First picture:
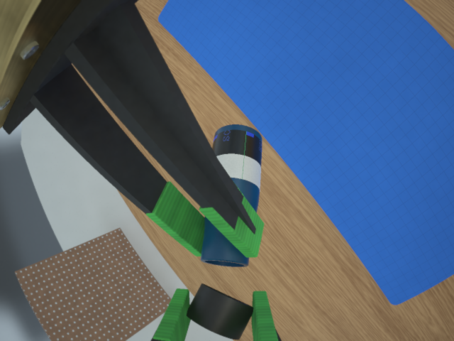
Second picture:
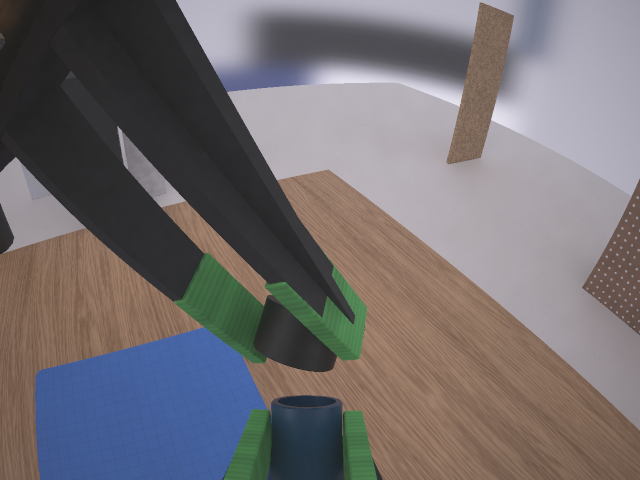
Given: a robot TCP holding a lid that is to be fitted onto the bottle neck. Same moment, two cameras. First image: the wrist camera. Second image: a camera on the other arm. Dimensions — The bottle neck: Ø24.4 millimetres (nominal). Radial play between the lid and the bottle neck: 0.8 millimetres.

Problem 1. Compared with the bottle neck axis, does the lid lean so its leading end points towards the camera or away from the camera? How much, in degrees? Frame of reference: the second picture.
11 deg away
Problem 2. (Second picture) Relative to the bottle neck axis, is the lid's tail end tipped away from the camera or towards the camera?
towards
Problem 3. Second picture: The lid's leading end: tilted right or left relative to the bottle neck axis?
left
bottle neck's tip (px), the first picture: [224, 263]
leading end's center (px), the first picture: [228, 295]
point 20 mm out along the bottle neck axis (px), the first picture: [219, 302]
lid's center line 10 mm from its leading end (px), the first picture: [219, 313]
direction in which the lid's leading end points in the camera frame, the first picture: [0.44, -0.79, 0.42]
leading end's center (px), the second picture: [293, 355]
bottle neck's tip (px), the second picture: [306, 401]
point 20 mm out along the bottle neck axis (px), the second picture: [306, 344]
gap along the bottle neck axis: 1.62 cm
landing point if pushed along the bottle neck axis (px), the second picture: [293, 401]
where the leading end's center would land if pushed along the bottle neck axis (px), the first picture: [231, 264]
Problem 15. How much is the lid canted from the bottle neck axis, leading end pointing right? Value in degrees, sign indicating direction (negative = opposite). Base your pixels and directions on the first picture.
20
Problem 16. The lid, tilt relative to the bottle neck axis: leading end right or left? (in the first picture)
right
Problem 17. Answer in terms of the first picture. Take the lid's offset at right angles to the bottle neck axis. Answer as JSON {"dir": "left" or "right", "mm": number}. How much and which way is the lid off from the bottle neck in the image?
{"dir": "right", "mm": 3.7}
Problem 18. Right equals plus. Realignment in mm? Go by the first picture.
-3.7 mm
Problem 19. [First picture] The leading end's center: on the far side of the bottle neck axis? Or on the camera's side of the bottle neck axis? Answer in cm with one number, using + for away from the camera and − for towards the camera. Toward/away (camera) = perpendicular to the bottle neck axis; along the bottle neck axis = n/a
-0.27
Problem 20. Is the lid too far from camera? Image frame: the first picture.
No
